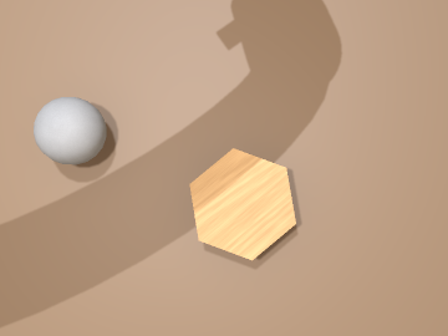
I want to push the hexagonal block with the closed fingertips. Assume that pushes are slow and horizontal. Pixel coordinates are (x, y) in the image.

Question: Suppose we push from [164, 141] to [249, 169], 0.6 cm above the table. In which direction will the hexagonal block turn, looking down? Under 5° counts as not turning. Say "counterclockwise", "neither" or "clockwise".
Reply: clockwise
